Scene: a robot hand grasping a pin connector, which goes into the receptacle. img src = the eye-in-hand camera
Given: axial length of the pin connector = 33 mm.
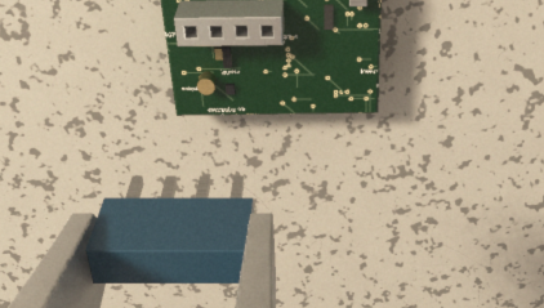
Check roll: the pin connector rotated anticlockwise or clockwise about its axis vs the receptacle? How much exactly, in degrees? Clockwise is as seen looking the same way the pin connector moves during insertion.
Clockwise, 0.9 degrees
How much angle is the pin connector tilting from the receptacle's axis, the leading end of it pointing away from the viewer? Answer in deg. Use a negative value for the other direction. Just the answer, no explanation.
0.0
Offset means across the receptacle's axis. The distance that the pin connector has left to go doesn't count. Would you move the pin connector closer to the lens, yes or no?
Yes
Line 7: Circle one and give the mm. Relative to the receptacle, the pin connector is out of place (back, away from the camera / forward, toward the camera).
Back, away from the camera, 2.0 mm
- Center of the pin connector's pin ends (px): (188, 180)
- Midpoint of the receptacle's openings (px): (228, 32)
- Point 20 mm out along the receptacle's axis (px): (223, 60)
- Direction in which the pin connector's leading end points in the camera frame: [0.00, -0.63, 0.78]
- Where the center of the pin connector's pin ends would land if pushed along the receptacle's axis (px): (221, 36)
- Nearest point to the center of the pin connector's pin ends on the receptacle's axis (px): (198, 175)
